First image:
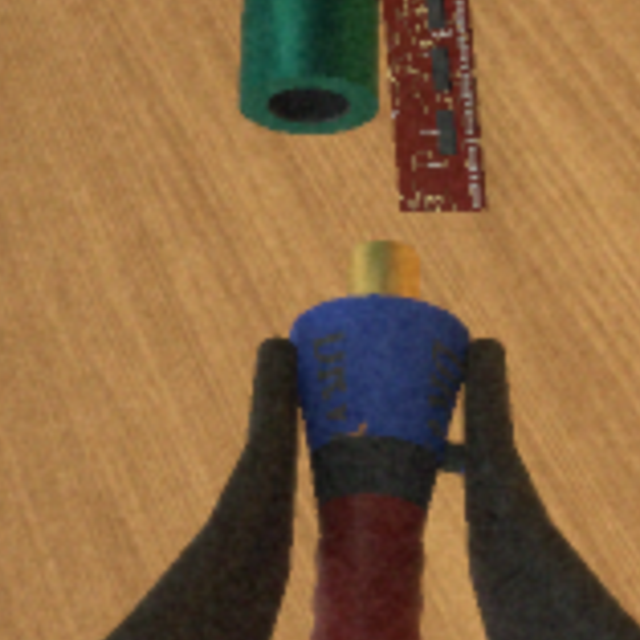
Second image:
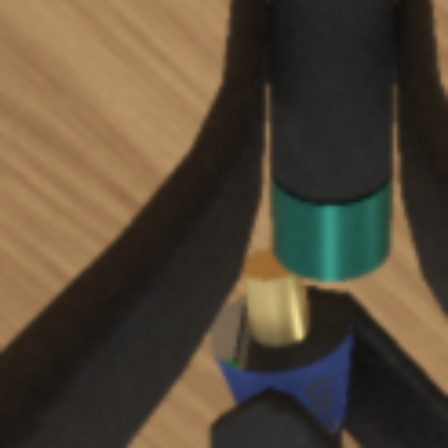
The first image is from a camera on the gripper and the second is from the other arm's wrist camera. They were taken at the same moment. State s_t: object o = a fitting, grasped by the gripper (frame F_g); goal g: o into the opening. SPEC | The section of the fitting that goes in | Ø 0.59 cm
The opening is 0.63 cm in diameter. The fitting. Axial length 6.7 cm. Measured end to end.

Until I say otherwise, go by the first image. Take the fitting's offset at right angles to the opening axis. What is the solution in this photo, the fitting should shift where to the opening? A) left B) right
A
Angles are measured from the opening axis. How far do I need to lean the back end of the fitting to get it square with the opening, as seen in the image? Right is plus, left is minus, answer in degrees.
2°
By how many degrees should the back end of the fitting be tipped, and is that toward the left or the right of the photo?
2°, toward the right.
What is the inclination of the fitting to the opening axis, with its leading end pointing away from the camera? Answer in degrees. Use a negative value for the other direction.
+9
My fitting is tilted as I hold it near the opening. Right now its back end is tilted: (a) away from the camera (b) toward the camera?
b
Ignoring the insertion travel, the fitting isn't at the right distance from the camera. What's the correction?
Bring it closer to the camera.
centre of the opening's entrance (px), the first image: [308, 106]
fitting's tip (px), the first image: [384, 257]
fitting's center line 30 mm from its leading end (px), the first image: [367, 614]
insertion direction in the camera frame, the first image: [0.00, -0.88, 0.47]
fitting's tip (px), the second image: [270, 263]
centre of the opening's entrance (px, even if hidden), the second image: [331, 242]
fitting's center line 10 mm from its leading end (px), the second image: [284, 349]
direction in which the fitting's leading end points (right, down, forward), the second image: [-0.13, -0.94, -0.32]
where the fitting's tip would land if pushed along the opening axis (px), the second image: [269, 185]
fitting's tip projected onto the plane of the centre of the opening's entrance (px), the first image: [385, 150]
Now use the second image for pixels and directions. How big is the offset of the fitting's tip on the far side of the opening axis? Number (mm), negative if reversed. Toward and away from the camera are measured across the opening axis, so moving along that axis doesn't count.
+9
